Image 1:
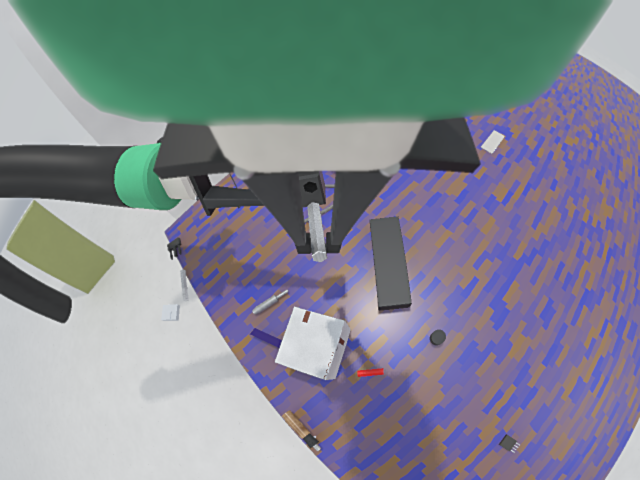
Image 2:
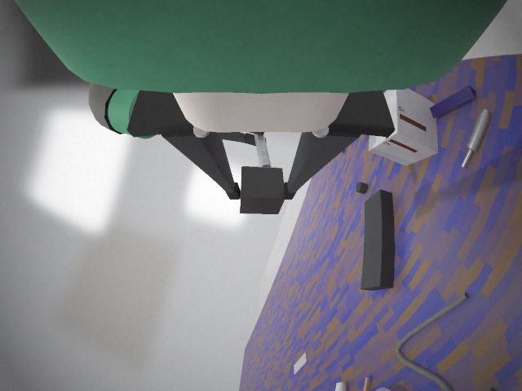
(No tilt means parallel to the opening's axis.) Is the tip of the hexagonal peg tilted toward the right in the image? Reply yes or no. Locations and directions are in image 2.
yes
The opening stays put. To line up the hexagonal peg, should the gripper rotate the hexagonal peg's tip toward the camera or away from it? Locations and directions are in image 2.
Rotate the tip 4° away from the camera.
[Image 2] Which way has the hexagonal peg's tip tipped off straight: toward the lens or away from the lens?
Toward the lens, by 4°.
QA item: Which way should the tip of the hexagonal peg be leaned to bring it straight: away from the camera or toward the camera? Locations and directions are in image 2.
The tip should be leaned 4° away from the camera.
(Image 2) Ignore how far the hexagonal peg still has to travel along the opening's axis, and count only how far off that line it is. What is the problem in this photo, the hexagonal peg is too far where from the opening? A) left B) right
B
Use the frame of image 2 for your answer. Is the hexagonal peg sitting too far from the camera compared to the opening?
Yes
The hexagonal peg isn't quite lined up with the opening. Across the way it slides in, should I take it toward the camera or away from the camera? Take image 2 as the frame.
toward
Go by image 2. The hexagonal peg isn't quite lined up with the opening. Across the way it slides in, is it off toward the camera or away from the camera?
away
